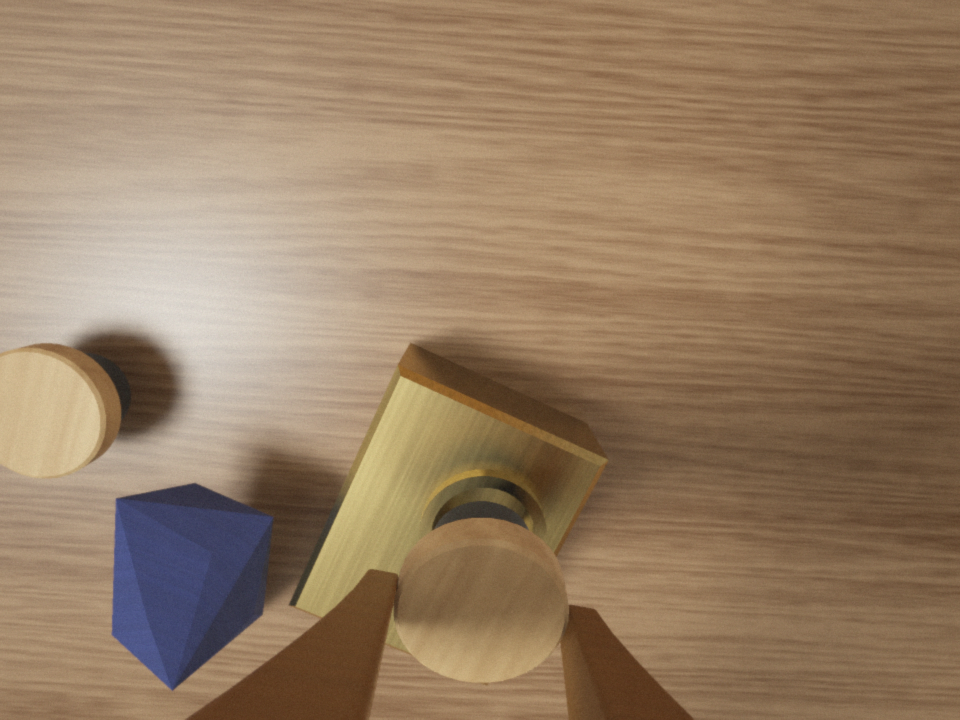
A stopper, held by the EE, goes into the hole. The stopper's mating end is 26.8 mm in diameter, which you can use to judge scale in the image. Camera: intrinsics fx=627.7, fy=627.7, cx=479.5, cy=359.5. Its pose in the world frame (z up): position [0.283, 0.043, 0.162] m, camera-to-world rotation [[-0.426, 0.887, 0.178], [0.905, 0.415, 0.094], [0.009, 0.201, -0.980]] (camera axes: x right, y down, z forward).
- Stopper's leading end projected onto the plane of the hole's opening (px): (481, 530)
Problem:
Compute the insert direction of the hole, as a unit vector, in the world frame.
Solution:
[0.00, 0.00, -1.00]
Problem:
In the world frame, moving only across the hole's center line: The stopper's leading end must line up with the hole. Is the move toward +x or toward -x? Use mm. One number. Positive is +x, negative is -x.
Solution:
1.3
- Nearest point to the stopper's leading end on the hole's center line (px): (483, 551)
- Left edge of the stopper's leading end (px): (431, 546)
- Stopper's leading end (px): (481, 545)
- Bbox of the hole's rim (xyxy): [431, 487, 534, 583]
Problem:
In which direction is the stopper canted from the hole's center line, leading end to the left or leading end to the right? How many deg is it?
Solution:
Right, 1.1°
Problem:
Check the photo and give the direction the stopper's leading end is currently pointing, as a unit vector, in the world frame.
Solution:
[-0.11, -0.04, -0.99]
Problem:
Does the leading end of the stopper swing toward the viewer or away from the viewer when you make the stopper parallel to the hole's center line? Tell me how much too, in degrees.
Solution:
Away, 6.8°
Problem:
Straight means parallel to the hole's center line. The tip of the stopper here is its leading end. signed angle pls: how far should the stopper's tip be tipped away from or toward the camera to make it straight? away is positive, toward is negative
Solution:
+6.8°
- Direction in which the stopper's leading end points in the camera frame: [0.01, -0.32, 0.95]
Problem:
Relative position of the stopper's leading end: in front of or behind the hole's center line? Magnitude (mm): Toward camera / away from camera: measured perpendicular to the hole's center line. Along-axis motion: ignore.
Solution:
In front, 1.7 mm
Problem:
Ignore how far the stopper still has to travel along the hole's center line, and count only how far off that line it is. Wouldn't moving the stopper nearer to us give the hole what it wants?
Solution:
No
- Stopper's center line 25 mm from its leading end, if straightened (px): (482, 603)
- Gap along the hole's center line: 7.8 mm
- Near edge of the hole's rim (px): (481, 487)
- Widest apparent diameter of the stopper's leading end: 101 px
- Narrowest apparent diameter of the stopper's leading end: 86 px
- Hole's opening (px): (483, 536)
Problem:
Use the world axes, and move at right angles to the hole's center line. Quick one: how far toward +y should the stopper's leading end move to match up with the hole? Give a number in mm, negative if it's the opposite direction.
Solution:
1.2
